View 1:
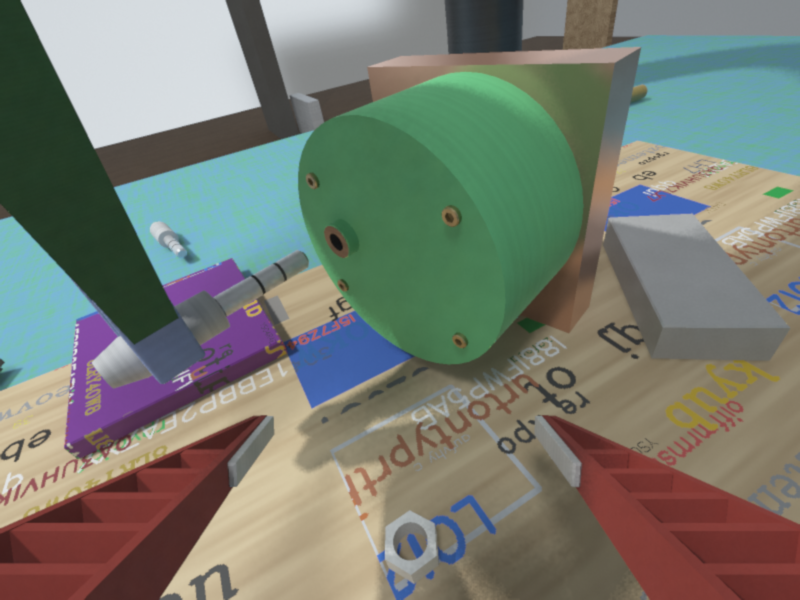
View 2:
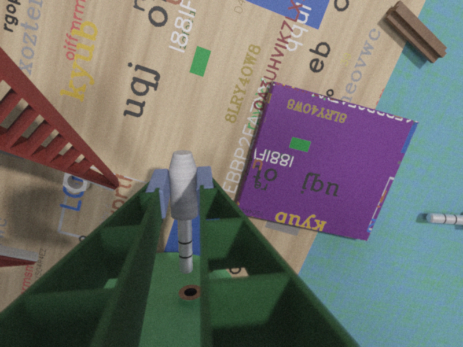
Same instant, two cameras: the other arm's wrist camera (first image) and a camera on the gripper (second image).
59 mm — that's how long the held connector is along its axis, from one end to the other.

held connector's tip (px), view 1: (304, 257)
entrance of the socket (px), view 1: (336, 242)
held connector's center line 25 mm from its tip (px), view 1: (232, 299)
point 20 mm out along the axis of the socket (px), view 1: (288, 271)
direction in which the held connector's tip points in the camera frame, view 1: [0.68, -0.53, 0.51]
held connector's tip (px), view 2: (186, 271)
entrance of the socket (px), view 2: (190, 292)
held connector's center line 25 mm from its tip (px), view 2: (184, 224)
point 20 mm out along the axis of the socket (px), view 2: (188, 257)
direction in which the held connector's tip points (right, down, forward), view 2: [-0.02, 0.95, 0.32]
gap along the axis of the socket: 14 mm
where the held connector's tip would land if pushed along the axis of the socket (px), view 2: (187, 295)
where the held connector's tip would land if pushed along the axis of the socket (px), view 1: (337, 237)
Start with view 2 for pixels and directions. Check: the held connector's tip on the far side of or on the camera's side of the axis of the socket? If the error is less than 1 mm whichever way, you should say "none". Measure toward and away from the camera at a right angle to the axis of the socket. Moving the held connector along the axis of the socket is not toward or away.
camera's side
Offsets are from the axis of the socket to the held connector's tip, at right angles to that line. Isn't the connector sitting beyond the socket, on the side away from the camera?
No
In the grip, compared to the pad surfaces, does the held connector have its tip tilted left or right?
left
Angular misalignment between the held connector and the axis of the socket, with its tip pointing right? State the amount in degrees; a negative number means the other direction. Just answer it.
-2
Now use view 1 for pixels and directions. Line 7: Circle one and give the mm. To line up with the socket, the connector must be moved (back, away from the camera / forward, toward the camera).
Back, away from the camera, 2 mm
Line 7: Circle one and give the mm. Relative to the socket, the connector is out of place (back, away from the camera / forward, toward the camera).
Forward, toward the camera, 2 mm
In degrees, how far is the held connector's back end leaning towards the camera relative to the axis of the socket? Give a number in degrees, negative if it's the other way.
-1
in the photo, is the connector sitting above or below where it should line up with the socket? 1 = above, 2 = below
1
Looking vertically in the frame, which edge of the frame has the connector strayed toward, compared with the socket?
The top edge
